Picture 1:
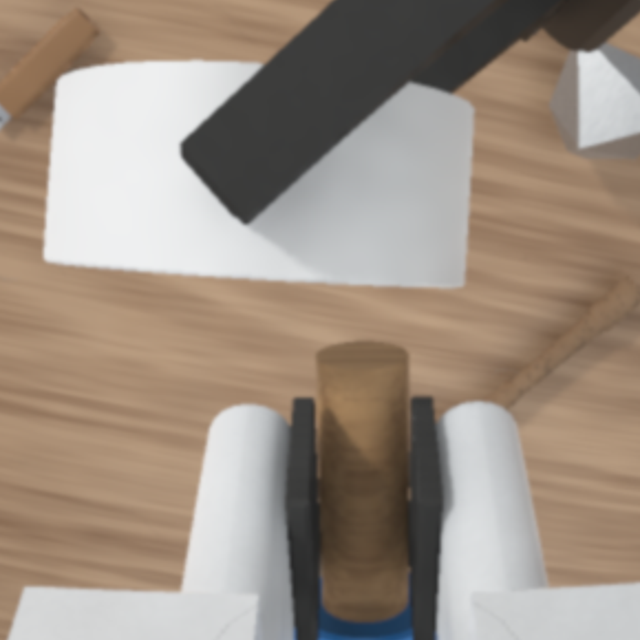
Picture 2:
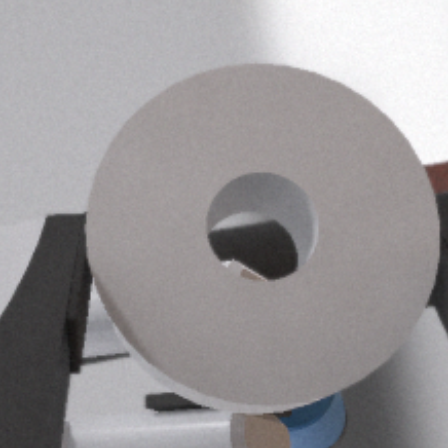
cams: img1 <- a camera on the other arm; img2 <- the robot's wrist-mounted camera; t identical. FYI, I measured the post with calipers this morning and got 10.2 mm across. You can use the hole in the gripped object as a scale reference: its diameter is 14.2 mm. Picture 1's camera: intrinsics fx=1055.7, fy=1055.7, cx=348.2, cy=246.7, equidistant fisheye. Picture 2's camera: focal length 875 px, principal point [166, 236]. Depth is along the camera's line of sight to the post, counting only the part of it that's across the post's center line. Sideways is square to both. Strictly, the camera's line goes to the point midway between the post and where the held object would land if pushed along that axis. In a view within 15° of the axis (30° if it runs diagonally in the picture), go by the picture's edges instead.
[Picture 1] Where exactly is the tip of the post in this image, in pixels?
[362, 354]
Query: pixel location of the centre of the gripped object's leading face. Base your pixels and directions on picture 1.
[254, 273]
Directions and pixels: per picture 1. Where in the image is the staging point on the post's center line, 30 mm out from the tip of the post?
[358, 76]
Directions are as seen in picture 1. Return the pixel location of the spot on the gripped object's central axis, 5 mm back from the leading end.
[257, 226]
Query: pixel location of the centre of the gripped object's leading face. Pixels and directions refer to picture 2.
[249, 259]
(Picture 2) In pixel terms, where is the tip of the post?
[266, 348]
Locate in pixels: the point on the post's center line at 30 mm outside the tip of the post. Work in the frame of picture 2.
[236, 299]
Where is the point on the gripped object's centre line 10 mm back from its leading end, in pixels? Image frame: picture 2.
[256, 242]
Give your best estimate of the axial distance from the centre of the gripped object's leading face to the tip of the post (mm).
9.5
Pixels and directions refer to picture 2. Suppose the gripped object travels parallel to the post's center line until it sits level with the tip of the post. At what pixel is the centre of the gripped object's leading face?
[257, 276]
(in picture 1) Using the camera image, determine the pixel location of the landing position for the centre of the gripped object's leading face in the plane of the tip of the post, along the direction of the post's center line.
[257, 358]
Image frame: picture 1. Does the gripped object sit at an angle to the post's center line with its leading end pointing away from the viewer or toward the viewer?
Toward
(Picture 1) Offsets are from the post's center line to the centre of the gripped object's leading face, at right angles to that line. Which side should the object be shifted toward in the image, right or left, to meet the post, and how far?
Right, 11.4 mm
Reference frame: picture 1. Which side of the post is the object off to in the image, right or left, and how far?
Left, 11.4 mm
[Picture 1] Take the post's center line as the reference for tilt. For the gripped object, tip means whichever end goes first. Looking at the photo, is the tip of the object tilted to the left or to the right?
To the left.
